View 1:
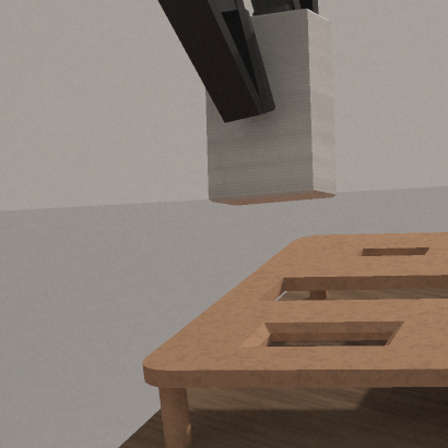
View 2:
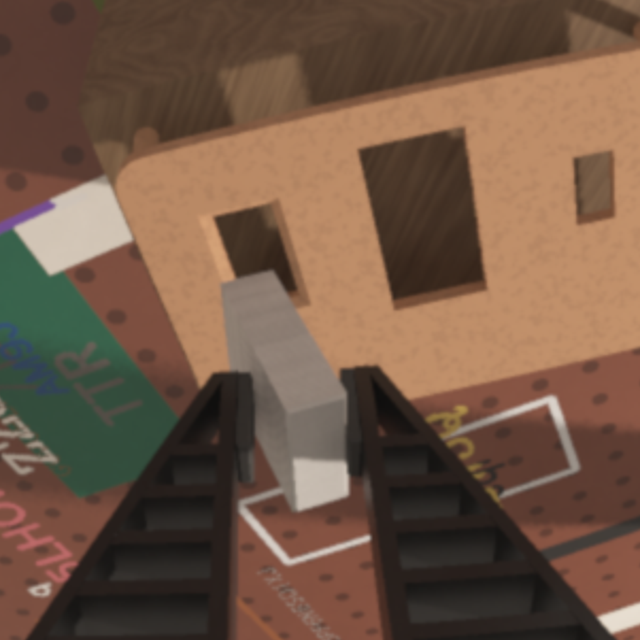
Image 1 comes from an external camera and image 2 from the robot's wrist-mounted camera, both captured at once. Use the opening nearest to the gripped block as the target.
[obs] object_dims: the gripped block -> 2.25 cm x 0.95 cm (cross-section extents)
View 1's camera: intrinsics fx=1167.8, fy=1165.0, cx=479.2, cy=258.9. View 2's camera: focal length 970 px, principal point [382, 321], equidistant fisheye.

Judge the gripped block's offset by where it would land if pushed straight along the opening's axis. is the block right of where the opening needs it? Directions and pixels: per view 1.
no
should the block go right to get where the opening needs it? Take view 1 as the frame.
yes
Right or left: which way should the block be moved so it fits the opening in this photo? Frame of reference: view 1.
right
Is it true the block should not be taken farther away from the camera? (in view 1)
Yes
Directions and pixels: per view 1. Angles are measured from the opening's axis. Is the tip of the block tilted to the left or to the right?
The tip is tilted to the left.
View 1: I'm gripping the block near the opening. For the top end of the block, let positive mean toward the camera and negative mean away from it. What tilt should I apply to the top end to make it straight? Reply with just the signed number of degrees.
16
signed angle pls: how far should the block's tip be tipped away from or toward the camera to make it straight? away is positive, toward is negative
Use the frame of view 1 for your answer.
+16°
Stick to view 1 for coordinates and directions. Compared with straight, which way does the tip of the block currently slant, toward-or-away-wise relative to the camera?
Toward the camera
